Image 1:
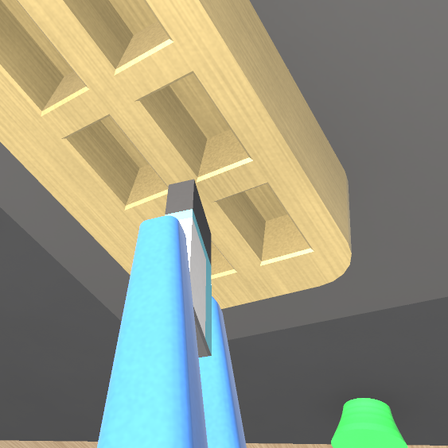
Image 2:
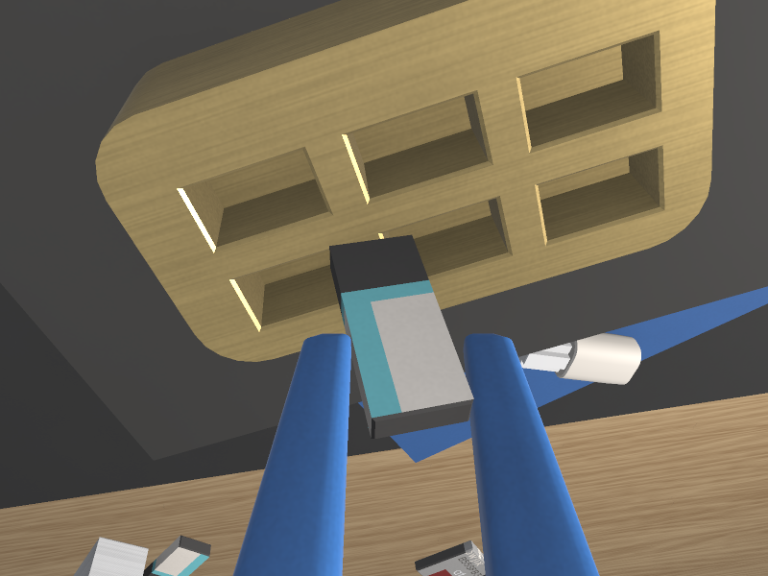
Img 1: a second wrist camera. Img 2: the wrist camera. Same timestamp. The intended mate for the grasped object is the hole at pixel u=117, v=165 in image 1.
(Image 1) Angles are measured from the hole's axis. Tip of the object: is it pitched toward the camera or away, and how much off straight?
Away, 12°
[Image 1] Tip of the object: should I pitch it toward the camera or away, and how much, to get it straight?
Toward, 12°
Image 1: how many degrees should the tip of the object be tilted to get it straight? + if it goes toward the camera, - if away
+12°
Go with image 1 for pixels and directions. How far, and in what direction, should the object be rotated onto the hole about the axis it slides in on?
17 degrees counterclockwise
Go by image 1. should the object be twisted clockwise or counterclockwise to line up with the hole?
counterclockwise
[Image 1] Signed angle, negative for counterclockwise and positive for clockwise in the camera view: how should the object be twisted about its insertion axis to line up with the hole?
-17°
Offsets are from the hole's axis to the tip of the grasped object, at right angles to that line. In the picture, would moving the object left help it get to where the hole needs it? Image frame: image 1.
Yes
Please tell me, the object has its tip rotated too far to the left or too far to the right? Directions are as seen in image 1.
Too far to the left.
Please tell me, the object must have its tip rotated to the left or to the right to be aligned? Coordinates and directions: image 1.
To the right.
